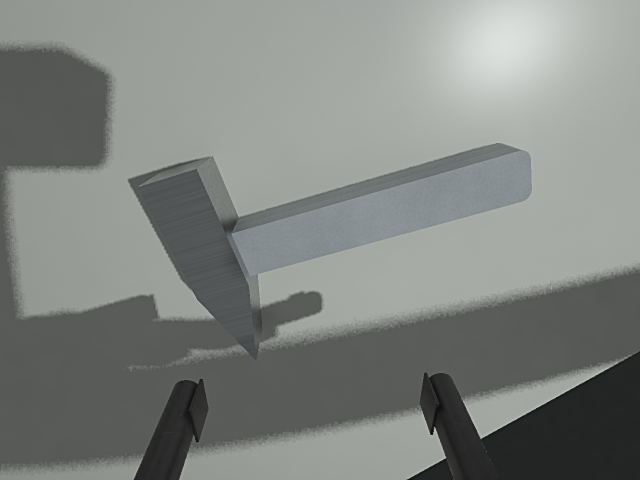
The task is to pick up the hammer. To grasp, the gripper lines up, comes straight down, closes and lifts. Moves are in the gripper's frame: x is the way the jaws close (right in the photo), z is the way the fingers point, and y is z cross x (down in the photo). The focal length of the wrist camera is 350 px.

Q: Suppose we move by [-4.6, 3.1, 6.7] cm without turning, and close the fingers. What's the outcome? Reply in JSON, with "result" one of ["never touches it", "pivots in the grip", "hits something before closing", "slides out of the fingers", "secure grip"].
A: {"result": "pivots in the grip"}
